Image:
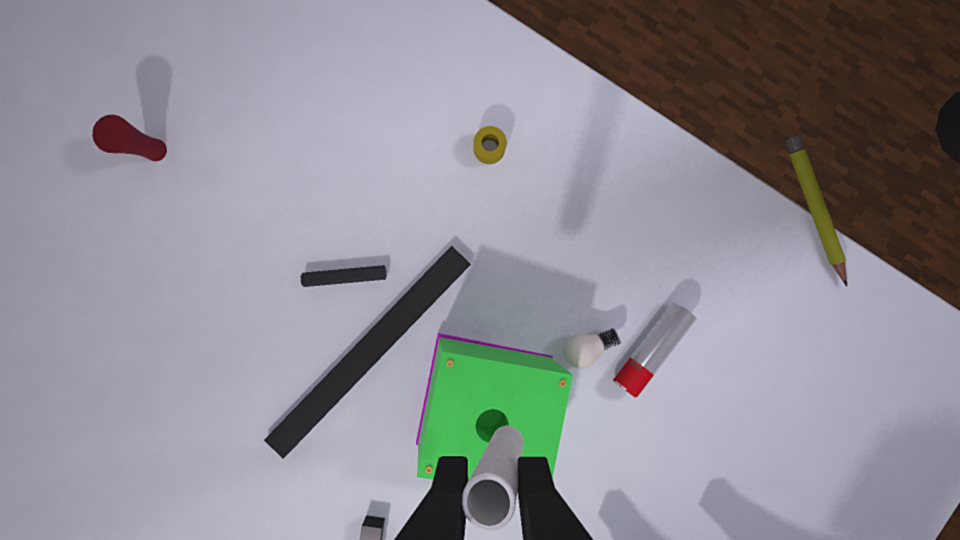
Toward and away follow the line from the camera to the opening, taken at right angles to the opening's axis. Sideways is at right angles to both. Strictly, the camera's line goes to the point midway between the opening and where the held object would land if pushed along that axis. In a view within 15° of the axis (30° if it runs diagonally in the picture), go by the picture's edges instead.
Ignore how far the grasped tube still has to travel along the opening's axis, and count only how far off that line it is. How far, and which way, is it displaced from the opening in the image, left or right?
4 mm right
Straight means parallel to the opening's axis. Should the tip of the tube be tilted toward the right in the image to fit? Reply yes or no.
no
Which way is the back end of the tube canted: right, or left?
It's canted left.
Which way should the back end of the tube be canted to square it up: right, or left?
It should be canted right.
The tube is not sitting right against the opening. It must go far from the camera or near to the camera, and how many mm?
Far from the camera, by 8 mm.
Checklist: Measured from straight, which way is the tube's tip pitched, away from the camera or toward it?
The tip is pitched 16° away from the camera.
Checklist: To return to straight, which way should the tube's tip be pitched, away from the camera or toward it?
The tip should be pitched 16° toward the camera.
